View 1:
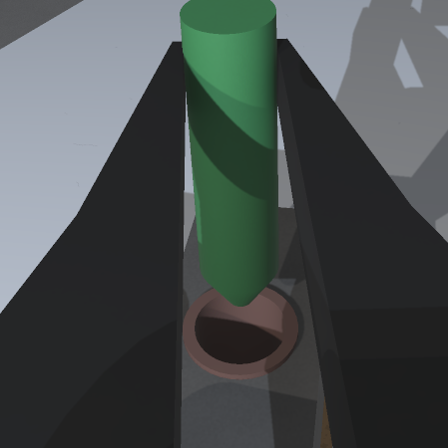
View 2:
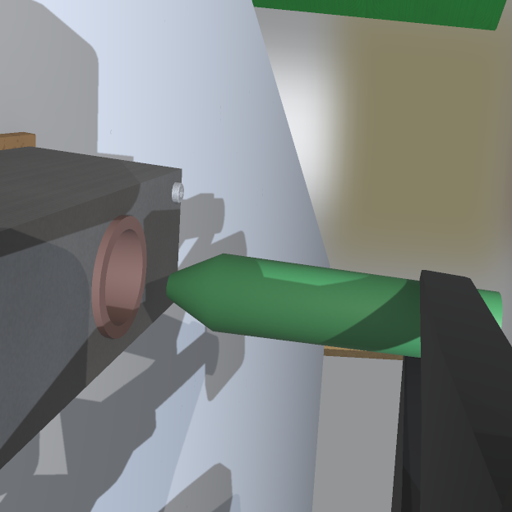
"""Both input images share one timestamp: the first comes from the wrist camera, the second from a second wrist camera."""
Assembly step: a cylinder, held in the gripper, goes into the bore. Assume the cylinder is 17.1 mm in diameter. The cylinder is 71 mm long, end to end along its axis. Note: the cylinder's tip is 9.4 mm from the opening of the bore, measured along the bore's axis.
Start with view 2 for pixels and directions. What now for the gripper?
It's lined up and straight, so push it straight in.
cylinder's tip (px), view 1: (240, 297)
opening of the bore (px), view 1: (240, 326)
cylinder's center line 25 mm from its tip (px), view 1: (236, 210)
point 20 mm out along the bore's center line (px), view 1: (236, 261)
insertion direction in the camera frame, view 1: [0.05, 0.86, 0.50]
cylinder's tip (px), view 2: (170, 285)
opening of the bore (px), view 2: (125, 277)
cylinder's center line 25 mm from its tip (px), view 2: (288, 301)
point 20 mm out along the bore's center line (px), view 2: (220, 290)
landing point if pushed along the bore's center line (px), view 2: (124, 279)
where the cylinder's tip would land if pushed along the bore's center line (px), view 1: (242, 326)

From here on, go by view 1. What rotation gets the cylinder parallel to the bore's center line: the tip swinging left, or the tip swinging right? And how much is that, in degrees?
0 degrees

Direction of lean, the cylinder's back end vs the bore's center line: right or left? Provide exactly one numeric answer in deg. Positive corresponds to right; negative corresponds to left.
0
